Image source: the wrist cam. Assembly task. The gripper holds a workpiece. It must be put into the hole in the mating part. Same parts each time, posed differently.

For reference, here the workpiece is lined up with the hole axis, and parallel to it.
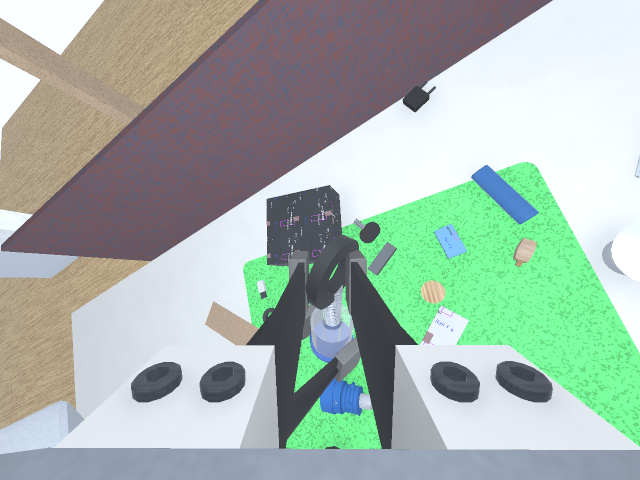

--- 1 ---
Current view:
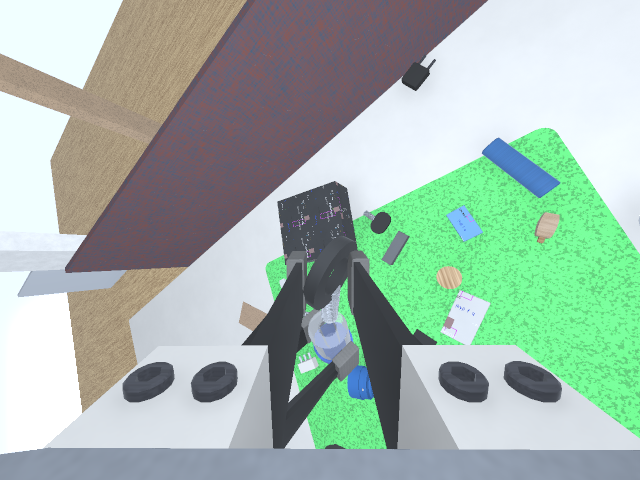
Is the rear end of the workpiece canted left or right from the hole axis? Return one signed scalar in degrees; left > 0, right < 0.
-10
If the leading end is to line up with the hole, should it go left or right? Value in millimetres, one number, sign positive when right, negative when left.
-3.5
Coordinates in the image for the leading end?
(329, 315)
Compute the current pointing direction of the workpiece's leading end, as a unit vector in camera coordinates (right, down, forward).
[0.00, 0.68, 0.73]

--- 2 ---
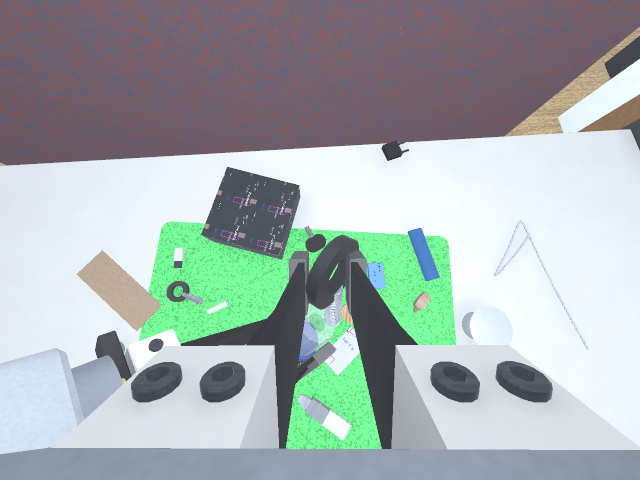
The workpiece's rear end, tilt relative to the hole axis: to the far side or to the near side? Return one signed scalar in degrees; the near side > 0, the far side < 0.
23
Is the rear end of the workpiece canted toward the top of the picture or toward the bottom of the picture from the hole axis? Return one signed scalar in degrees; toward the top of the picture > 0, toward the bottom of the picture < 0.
21
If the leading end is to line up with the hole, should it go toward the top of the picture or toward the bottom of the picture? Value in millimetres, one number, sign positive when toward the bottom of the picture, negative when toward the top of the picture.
-4.4
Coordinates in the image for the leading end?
(332, 319)
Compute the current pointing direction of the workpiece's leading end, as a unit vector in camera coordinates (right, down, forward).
[0.02, 0.72, 0.70]

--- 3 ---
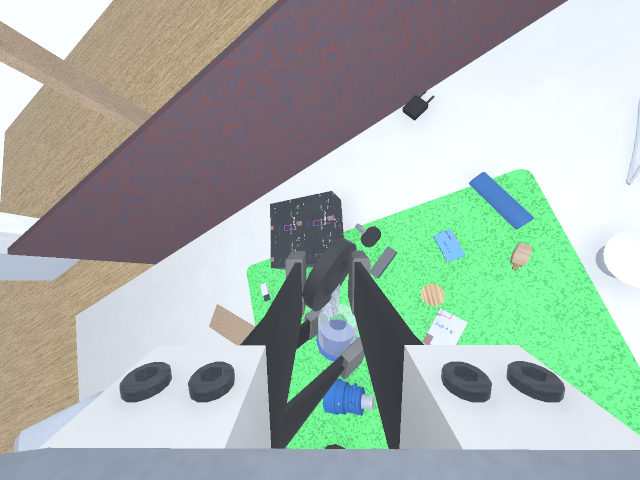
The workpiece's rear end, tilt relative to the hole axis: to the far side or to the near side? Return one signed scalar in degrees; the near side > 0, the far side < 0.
10
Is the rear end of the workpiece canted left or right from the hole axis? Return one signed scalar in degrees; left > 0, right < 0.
0
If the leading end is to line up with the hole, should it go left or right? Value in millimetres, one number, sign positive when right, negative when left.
5.2
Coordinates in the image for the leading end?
(330, 309)
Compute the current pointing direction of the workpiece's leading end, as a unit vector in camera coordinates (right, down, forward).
[0.03, 0.59, 0.80]

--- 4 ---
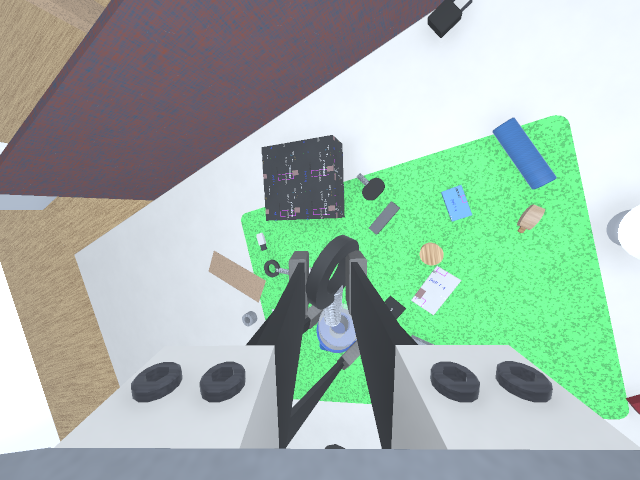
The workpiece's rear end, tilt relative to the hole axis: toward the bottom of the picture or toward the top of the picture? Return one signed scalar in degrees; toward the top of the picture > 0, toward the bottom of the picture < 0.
17
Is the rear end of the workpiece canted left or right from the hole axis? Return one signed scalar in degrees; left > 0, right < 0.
1
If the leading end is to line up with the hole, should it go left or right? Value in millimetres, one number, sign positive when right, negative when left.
4.9
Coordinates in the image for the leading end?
(332, 319)
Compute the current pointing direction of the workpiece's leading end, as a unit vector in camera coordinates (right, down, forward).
[0.02, 0.72, 0.70]

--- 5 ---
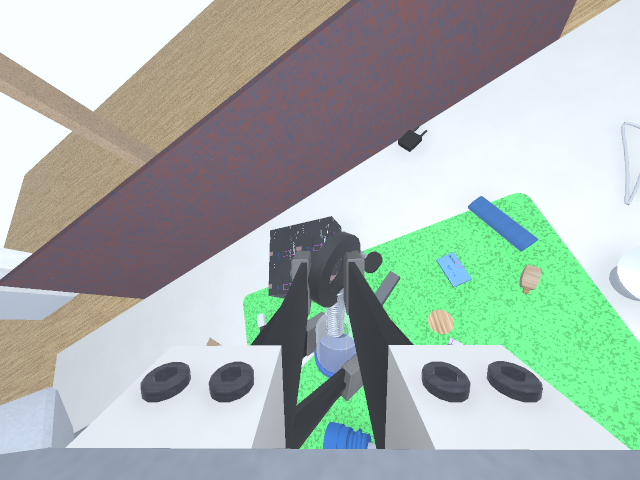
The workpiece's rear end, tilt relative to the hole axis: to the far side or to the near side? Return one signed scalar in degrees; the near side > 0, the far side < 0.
-1
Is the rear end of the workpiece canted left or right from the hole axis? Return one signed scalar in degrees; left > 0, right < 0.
0
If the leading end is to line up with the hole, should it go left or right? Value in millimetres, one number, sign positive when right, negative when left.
1.9
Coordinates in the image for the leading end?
(334, 330)
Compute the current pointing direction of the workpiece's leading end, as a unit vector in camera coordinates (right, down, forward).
[0.02, 0.84, 0.55]

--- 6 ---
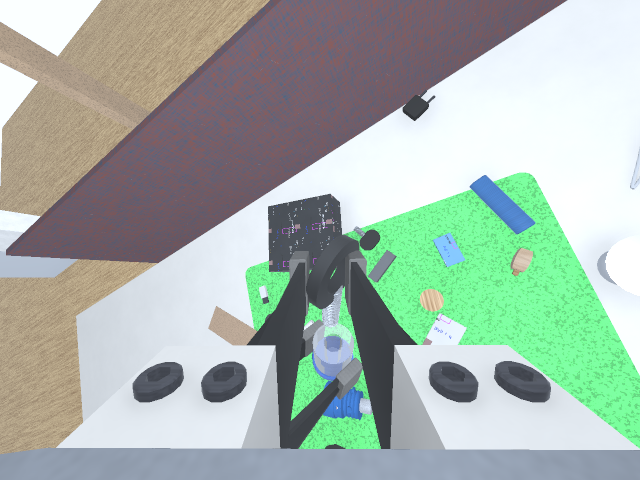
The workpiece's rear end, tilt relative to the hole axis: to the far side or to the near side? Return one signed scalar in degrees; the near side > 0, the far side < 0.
-1
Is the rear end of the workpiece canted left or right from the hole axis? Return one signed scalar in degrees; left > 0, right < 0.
-2
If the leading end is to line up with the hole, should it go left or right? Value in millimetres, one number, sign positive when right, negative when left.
2.3
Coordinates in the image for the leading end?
(330, 319)
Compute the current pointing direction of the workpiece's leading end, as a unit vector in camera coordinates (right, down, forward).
[-0.01, 0.73, 0.69]

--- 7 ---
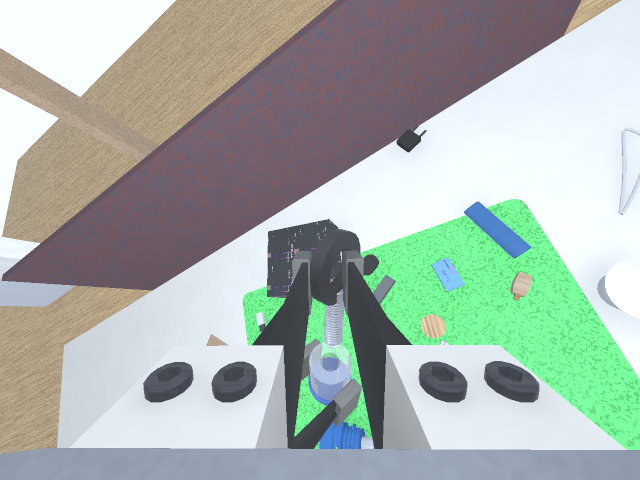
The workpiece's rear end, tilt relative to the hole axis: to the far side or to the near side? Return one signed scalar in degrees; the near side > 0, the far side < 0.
-16
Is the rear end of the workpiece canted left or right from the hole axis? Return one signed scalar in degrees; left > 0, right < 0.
-1
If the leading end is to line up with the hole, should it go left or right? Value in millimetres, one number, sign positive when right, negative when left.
-1.3
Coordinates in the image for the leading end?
(333, 340)
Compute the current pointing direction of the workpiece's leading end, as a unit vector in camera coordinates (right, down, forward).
[-0.02, 0.93, 0.38]
